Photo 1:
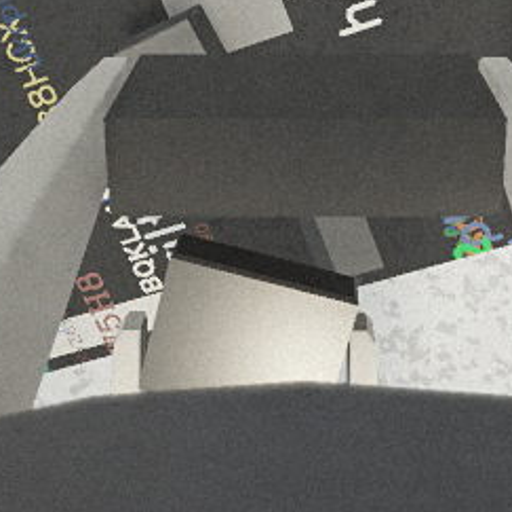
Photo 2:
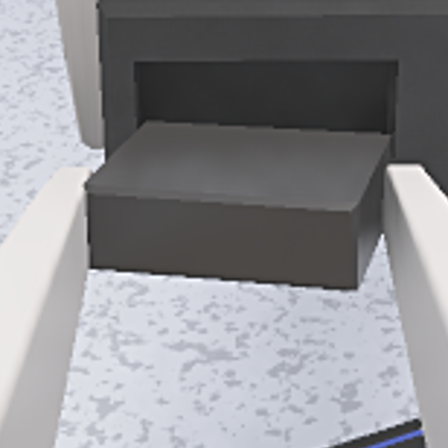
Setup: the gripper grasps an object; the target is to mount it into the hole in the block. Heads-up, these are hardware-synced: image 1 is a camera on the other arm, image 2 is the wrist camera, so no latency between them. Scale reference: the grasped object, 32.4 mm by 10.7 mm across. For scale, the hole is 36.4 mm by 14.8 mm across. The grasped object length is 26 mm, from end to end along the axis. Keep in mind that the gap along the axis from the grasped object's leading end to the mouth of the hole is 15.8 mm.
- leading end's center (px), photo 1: (267, 265)
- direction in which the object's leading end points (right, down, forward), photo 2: [0.27, -0.37, 0.89]
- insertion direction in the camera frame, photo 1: [0.00, -0.95, -0.30]
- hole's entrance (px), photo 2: (265, 110)
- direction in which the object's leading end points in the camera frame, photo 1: [0.25, -0.95, -0.20]
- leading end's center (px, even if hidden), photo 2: (268, 165)
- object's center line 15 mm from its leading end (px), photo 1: (246, 344)

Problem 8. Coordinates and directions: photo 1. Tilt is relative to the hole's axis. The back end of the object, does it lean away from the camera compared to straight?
No

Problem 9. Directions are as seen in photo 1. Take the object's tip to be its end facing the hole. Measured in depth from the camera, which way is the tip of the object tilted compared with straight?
Away from the camera
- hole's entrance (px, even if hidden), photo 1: (266, 181)

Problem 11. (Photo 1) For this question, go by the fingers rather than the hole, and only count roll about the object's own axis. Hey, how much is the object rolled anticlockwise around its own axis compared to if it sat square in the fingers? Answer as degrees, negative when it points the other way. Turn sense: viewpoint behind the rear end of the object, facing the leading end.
1
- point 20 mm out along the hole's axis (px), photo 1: (268, 290)
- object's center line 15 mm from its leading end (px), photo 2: (239, 206)
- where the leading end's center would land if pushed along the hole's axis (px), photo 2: (265, 117)
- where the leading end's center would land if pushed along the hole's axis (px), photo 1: (266, 179)
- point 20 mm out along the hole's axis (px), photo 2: (269, 172)

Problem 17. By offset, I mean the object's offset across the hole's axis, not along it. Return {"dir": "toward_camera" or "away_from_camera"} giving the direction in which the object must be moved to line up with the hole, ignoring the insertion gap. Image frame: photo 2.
{"dir": "toward_camera"}

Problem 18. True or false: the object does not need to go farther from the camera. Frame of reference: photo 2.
True

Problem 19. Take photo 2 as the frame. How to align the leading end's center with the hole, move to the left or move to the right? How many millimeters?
right, 0.1 mm
